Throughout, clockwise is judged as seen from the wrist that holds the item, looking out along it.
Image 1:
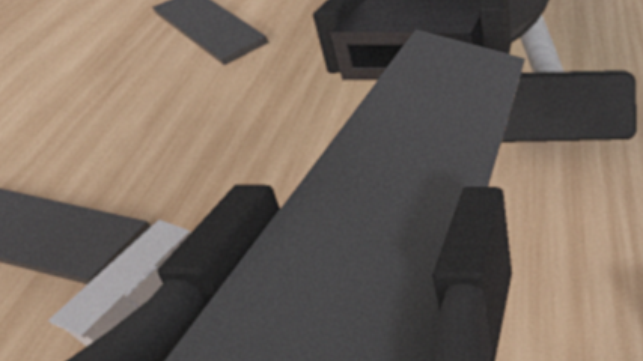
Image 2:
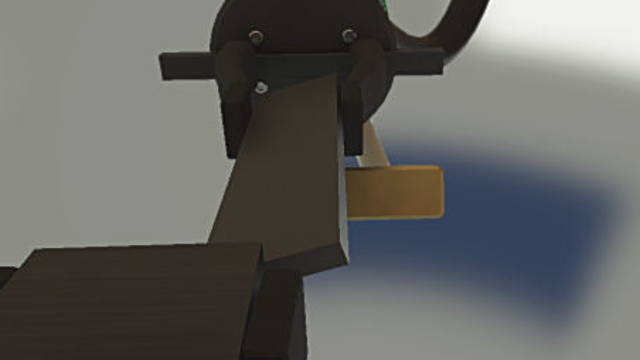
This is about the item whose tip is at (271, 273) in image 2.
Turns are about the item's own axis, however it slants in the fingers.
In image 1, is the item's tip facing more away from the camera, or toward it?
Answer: Away
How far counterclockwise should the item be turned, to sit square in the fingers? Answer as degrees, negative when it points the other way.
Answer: +17
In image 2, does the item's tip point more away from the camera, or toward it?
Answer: Toward
